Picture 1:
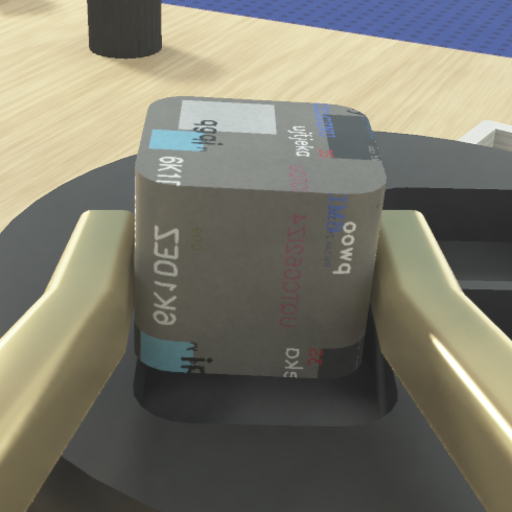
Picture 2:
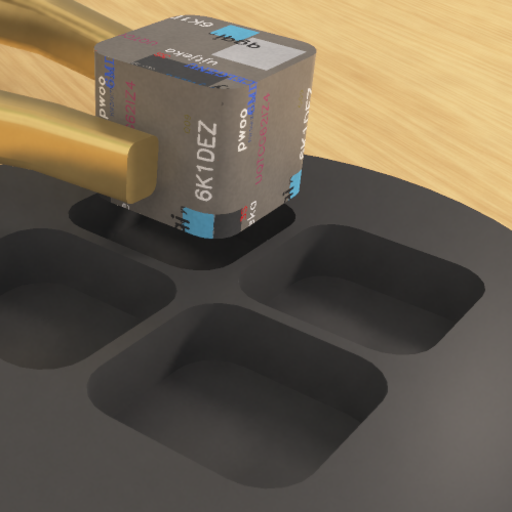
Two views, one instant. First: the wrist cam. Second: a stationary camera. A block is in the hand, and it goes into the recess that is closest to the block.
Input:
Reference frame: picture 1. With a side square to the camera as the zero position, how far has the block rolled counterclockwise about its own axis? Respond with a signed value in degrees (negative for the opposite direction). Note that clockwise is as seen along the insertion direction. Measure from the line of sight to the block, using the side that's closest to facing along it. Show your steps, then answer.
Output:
Across its bottom, its midline runs from (140, 307) to (354, 318)
Square to the camera, that would run from (140, 305) to (354, 320)
So it's rolled about 2° counterclockwise
Answer: 2
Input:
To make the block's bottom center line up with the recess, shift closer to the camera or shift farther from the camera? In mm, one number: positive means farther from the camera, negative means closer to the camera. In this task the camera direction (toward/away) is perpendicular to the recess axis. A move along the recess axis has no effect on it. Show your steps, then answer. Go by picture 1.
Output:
Picture 1: bottom at (247, 312), recess at (263, 347)
Picture 2: bottom at (199, 188), recess at (183, 213)
Let g be the gap along the axis, d the offset away from picture 1's camera, and s the offset to the right in picture 1
s ≈ -3.0 mm
In picture 1 it looks 5.7 mm out along the axis: 0.83 g + 0.55 d + 0.01 s = 5.7
In picture 2 it looks 5.7 mm out along the axis: 0.9 g - 0.26 d - 0.35 s = 5.7
Solving: g = 5.7 mm, d = 1.8 mm
Answer: -1.8
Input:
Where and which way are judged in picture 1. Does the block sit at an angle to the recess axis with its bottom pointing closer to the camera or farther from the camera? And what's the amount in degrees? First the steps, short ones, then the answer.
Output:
If it were straight, the block would be seen about 58° from end-on
It's seen about 58° from end-on
Its top leans 58 - 58 = 0°
Answer: 0°
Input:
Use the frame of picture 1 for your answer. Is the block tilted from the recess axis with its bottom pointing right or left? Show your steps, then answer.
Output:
Bottom at (247, 312)
30 mm back along its center line: (259, 148)
If it were straight, that would be at (253, 148)
The difference has a component of 6.1 px right
At about 6.44 px/mm, that's 6.1 / 6.44 = 0.9 mm
Its top leans asin(0.9 / 30) = 2° that way, so its bottom points left
Answer: Left
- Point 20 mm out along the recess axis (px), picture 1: (268, 243)
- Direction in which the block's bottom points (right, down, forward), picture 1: [-0.06, 0.87, 0.48]
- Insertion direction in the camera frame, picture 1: [-0.03, 0.88, 0.48]
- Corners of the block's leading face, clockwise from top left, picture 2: (84, 191), (182, 142), (310, 185), (220, 245)
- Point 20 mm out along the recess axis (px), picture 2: (189, 128)
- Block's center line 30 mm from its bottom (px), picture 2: (206, 55)
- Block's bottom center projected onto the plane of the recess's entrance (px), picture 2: (197, 211)
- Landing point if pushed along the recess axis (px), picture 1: (246, 340)
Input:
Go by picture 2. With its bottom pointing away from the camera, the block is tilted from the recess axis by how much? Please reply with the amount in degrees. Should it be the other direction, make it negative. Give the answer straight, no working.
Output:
1
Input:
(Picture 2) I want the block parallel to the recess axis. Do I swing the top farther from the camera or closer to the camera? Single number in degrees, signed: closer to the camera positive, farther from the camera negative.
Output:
-1
